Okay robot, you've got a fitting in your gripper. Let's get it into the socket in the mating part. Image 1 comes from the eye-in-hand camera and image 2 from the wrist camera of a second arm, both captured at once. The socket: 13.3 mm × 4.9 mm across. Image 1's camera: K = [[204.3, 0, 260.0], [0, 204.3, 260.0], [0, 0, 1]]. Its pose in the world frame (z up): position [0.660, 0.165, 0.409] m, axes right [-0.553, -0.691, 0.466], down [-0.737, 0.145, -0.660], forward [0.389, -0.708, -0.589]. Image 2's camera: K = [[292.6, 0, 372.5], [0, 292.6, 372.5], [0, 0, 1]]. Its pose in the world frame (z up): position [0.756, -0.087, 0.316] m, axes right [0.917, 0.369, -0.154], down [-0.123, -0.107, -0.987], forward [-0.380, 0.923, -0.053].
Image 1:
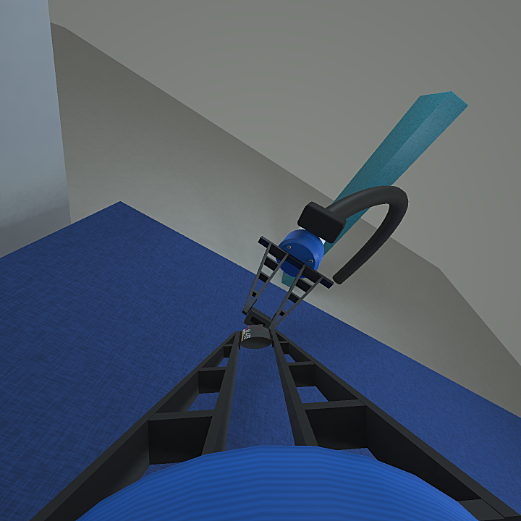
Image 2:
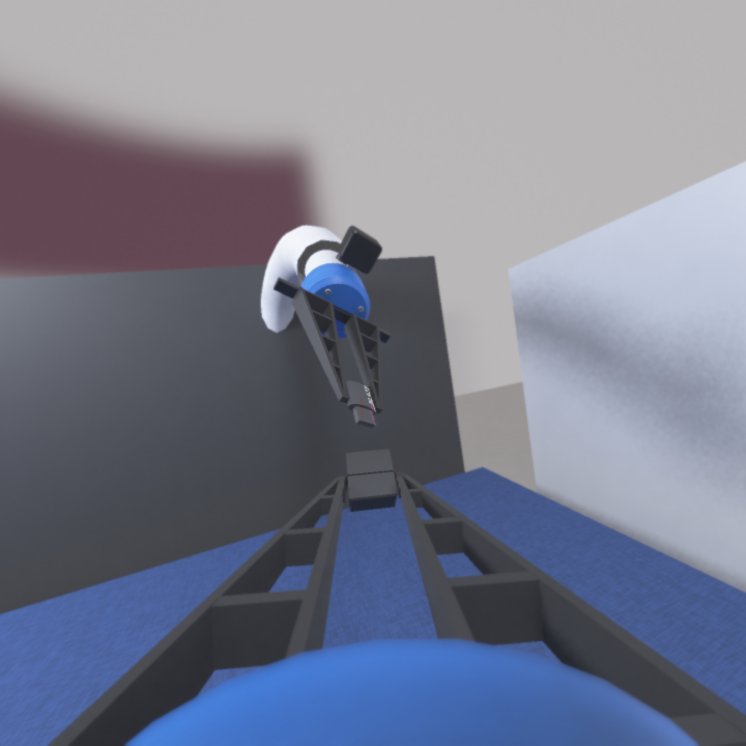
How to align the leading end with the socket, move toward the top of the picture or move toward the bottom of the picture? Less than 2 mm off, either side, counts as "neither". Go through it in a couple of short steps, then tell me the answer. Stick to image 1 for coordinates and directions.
Leading end at (255, 326), socket at (257, 322)
Gap along the axis ≈ 21.1 mm
Pushed straight in, it lands at (256, 321)
Its miss has a component of 1.1 px toward the top of the picture
Scale that way ≈ 1.16 px/mm
Offset = 1.1 / 1.16 = 0.9 mm
Answer: neither
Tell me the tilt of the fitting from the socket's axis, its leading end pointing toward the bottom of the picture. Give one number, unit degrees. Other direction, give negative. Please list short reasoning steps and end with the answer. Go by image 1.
Leading end at (255, 326)
30 mm back along its center line: (256, 341)
If it were straight, that would be at (253, 337)
The difference has a component of 4.5 px toward the bottom of the picture
At about 1.64 px/mm, that's 4.5 / 1.64 = 2.7 mm
Its back end leans asin(2.7 / 30) = 5° that way, so its leading end points toward the top of the picture
Answer: -5
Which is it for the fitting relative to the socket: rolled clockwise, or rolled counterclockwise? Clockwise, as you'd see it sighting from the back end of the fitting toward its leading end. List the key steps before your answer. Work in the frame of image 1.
Across its leading end, its midline runs from (248, 327) to (262, 326)
Matched to the socket, that would run from (249, 323) to (261, 330)
So it's rolled about 33° counterclockwise
Answer: counterclockwise
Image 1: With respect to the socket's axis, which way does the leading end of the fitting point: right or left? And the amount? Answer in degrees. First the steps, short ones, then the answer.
Leading end at (255, 326)
30 mm back along its center line: (256, 341)
If it were straight, that would be at (253, 337)
The difference has a component of 2.3 px right
At about 1.58 px/mm, that's 2.3 / 1.58 = 1.5 mm
Its back end leans asin(1.5 / 30) = 3° that way, so its leading end points left
Answer: 3 deg left
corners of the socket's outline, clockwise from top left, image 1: (252, 316), (265, 324), (262, 329), (249, 321)
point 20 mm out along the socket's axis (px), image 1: (257, 327)
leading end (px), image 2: (366, 424)
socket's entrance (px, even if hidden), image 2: (367, 457)
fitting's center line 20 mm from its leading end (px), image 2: (359, 399)
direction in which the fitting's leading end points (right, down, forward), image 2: [0.21, 0.63, -0.75]
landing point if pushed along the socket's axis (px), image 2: (370, 457)
